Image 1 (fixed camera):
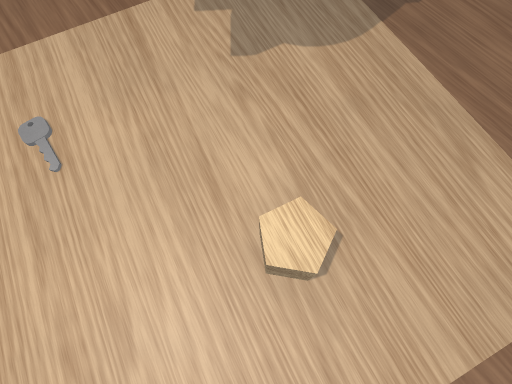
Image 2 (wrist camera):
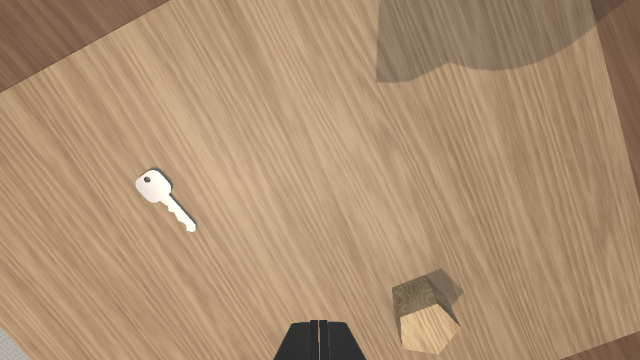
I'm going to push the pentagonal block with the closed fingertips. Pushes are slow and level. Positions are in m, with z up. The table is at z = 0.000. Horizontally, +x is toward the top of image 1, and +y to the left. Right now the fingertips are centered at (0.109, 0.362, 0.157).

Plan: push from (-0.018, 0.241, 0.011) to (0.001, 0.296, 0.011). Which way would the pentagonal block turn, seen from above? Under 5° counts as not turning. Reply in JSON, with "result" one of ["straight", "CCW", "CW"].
{"result": "CW"}
